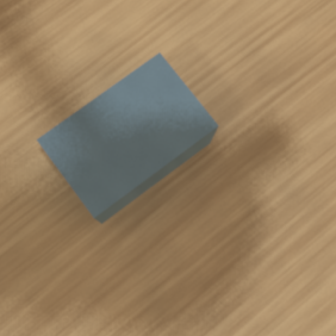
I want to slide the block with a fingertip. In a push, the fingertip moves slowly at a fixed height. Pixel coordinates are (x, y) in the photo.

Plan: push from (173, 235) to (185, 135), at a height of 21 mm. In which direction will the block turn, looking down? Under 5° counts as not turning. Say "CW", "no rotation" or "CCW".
CCW

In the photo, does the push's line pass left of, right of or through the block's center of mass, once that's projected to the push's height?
Right of it
